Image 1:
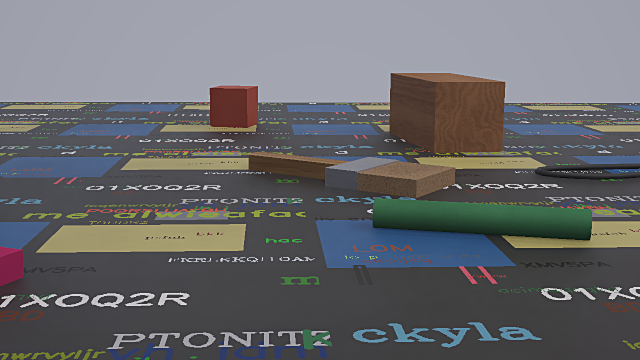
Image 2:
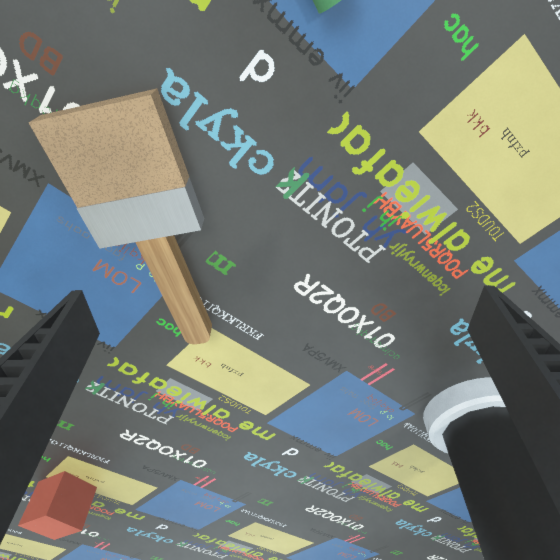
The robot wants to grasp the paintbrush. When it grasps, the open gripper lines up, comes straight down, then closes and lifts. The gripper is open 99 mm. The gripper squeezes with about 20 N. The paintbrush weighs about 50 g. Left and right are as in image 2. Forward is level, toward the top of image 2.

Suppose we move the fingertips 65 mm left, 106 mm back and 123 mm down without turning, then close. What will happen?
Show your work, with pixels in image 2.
Open fingertips: [107, 304] and [257, 303]
Their height above the table: 5 mm
Way in: clear.
The fingers overlap it by 7 mm from their tips.
Width at the pads: 20 mm
Once gripped, the pads press on it head-on.
Weight: about 50 g
Center of mass: [145, 219], 65 mm horizontally from the middle of where it's gripped
The pads can hold that.
Answer: It's held firmly, and lifts cleanly.
